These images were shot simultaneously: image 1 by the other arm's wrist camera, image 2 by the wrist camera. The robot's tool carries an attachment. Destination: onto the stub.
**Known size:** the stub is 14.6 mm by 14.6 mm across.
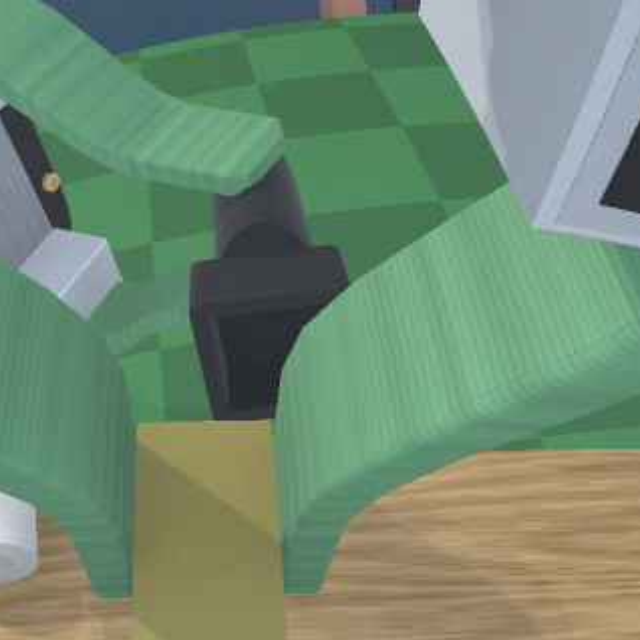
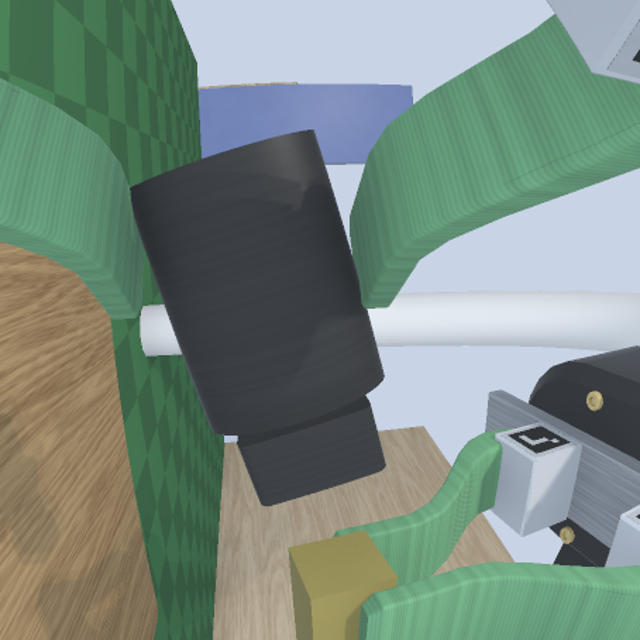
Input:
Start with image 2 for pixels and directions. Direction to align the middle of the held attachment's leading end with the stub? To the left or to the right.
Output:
Right

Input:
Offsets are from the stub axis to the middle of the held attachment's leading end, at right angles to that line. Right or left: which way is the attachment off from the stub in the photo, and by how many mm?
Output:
Left, 3 mm

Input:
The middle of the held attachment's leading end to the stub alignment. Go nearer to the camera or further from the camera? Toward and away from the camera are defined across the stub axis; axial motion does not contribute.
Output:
Nearer

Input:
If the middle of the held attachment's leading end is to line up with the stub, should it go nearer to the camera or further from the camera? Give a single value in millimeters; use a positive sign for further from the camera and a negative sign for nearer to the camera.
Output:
-9

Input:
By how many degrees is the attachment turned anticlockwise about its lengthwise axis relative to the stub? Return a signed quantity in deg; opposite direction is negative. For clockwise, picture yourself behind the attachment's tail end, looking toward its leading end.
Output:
-9.4

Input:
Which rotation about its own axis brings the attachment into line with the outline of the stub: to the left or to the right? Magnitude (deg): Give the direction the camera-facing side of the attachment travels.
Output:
Right, 9.4°

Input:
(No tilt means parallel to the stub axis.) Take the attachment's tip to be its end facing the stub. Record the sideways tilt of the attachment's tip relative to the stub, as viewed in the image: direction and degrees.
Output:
Right, 12.3°

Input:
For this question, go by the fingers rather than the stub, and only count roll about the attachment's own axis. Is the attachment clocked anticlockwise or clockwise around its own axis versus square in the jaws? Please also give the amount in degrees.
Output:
Anticlockwise, 0.4°

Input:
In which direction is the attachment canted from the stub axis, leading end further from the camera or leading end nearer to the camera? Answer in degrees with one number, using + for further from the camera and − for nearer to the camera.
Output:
2.9

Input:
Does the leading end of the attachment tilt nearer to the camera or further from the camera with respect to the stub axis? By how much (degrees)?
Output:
Further, 2.9°
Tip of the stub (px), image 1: (205,457)
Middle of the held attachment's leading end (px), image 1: (279,360)
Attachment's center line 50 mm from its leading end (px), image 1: (257,208)
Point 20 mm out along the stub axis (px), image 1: (202,335)
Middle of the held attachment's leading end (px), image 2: (316,459)
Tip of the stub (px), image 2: (340,562)
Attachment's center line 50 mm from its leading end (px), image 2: (222,170)
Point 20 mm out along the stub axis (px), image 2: (337,462)
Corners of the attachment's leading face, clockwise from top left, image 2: (257,448), (360,416), (388,469), (261,509)
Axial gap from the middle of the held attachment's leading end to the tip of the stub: 16 mm
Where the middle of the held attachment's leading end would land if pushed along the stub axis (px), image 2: (320,531)
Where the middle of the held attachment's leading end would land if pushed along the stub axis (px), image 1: (288,458)
